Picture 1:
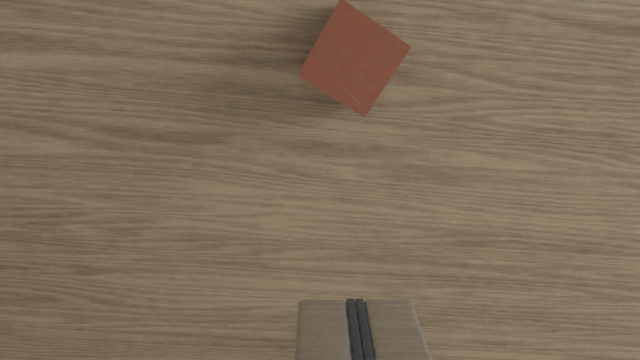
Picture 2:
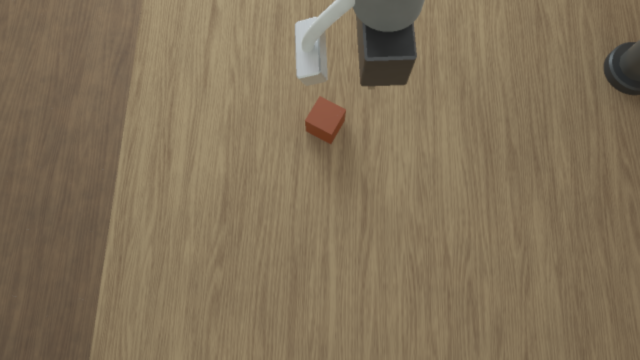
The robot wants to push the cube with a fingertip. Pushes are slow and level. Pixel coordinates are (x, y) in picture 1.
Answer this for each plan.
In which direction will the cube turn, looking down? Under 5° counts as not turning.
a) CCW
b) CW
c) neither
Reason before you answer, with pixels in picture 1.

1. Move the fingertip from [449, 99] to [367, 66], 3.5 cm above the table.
Center of mass: [349, 59]
The line of the push goes through the center of mass.
That leaves almost no lever to turn it.
Answer: c
